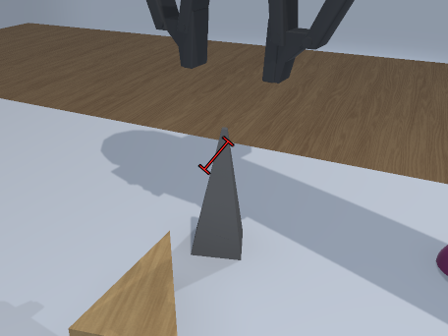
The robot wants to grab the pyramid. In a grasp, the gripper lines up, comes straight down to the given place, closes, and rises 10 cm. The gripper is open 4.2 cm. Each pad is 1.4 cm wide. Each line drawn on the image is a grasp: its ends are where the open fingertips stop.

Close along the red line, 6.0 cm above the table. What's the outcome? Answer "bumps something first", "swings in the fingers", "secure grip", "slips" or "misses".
secure grip
